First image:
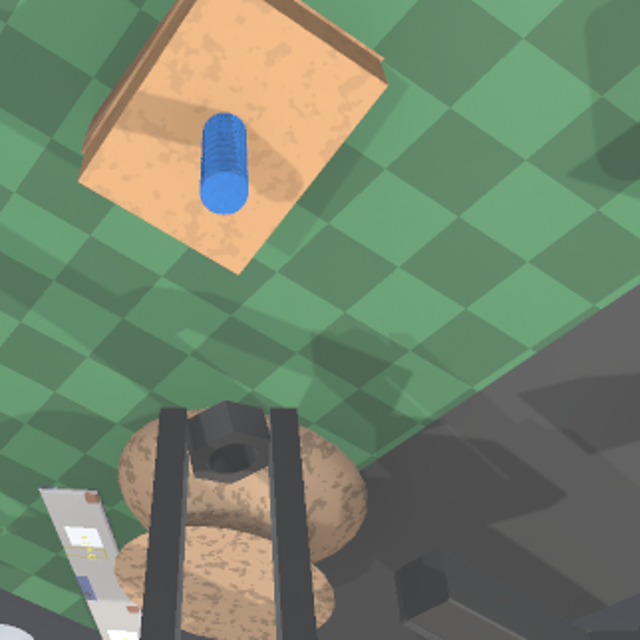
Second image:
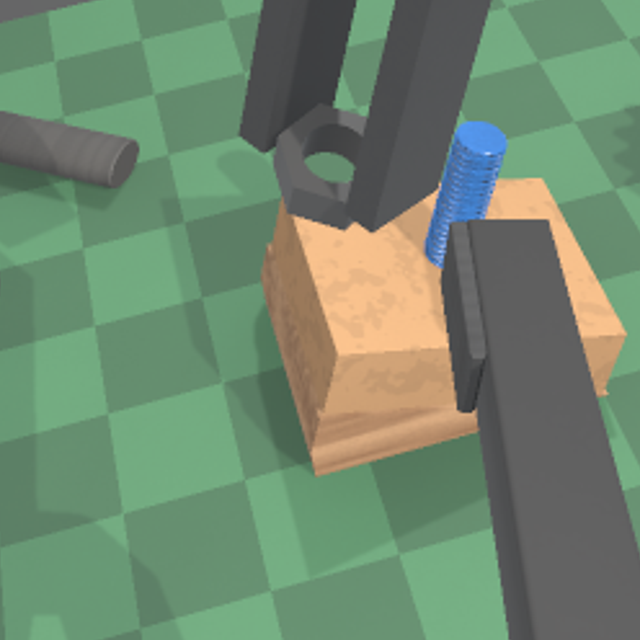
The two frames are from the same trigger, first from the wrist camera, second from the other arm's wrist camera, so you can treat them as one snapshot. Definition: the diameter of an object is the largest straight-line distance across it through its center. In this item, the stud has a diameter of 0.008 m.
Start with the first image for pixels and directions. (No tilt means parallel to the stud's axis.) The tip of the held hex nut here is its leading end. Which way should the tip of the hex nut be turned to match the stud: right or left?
Right

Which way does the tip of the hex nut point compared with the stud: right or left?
Left

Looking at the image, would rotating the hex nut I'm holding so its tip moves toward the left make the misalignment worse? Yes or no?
Yes

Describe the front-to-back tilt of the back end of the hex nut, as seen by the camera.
Leaning away from the camera

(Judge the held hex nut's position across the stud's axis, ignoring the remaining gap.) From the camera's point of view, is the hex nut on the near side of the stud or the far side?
The far side.

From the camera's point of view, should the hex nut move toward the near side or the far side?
Toward the near side.

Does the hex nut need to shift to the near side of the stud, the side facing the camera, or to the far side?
near
